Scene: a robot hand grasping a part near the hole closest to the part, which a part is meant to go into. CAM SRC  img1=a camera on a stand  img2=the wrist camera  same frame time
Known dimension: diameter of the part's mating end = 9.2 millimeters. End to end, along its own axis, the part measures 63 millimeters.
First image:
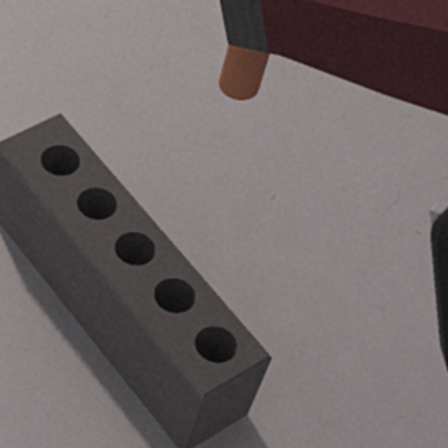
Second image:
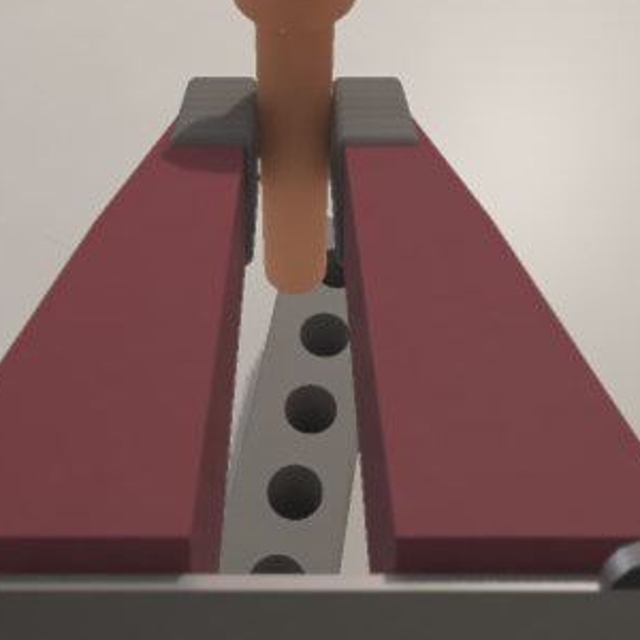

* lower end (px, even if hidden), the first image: (238, 88)
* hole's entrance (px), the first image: (174, 295)
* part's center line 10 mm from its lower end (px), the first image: (247, 56)
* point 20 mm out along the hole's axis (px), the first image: (186, 254)
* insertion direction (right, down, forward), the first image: [-0.08, 0.51, 0.86]
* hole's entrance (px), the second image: (295, 491)
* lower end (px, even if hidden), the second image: (294, 271)
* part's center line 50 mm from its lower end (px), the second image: (294, 28)
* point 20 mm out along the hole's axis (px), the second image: (294, 451)
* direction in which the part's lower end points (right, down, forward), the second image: [0.00, 0.68, 0.73]
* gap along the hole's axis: 85.3 mm
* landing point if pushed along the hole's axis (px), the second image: (295, 498)
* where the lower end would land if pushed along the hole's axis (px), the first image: (178, 298)
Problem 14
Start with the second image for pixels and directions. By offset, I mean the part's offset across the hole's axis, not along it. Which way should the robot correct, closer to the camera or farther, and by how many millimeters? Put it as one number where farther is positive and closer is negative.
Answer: +1.3 mm
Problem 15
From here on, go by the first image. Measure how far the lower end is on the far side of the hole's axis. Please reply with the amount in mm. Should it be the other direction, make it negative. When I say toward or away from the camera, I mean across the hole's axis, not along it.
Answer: -0.6
